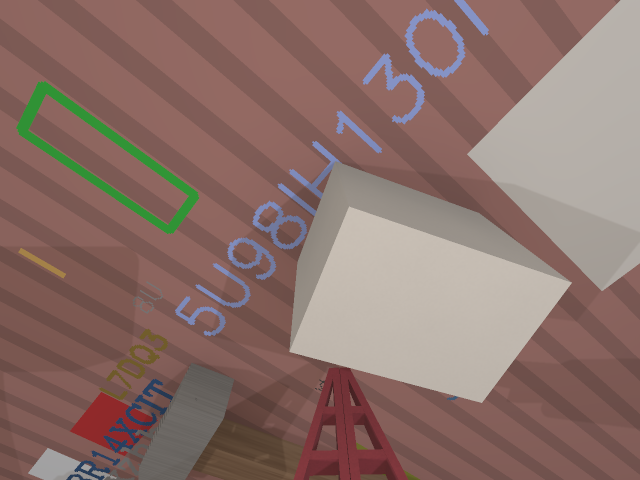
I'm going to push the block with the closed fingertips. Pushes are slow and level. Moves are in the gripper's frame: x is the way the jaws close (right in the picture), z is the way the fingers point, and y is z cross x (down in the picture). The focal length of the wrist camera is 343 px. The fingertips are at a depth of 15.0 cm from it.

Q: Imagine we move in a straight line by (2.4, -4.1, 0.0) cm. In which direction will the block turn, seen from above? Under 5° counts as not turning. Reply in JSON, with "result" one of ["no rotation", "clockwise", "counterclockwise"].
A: {"result": "counterclockwise"}
